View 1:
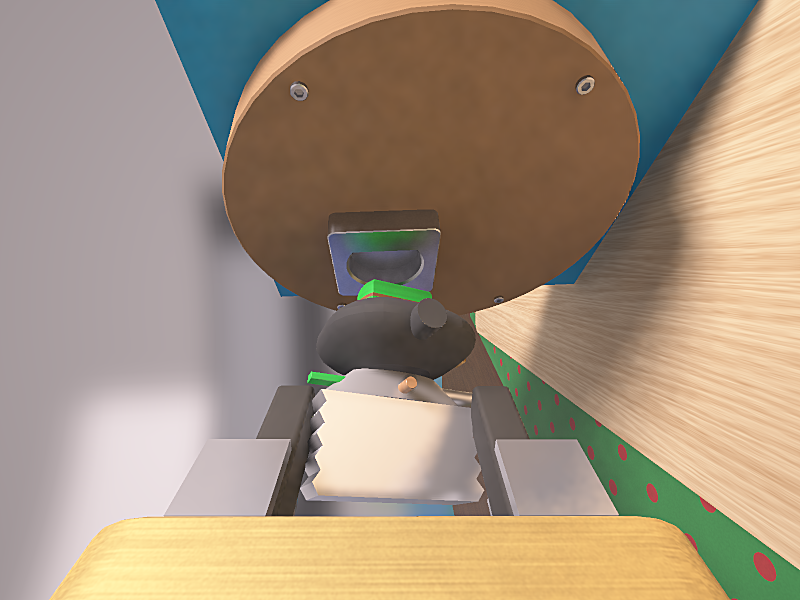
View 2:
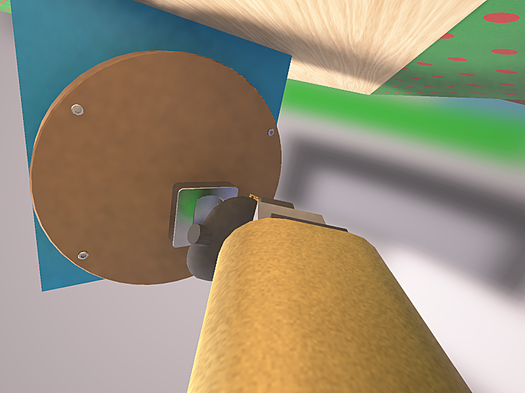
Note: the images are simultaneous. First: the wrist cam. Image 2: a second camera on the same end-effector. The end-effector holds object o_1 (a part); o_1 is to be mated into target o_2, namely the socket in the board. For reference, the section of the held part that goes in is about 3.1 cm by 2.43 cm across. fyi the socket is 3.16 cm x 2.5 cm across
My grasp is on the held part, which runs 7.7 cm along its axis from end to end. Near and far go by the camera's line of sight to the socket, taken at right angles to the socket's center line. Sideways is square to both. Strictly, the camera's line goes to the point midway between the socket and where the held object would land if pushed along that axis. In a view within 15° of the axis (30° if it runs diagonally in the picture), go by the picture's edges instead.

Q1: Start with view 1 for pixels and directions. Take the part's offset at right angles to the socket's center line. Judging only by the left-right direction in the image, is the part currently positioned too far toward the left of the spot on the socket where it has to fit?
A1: No
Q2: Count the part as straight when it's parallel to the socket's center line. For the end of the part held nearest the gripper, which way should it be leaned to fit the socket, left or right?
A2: right
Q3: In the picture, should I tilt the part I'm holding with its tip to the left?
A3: Yes
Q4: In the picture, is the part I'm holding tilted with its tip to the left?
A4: No
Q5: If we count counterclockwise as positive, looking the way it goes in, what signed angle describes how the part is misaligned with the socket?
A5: -22.4°
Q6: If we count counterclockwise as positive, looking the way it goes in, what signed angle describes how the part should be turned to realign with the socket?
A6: 22.4°
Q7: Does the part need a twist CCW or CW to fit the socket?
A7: It needs a 22.4° twist CCW.
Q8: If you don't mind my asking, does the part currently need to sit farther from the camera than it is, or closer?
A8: closer
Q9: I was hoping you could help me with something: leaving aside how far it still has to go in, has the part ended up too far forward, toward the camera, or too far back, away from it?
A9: back
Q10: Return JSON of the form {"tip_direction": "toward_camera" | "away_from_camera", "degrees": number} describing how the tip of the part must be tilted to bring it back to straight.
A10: {"tip_direction": "away_from_camera", "degrees": 1.8}
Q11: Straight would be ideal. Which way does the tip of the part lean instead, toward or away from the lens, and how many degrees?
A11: Toward the lens, 1.8°
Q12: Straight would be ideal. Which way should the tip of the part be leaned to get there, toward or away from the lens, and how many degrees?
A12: Away from the lens, 1.8°
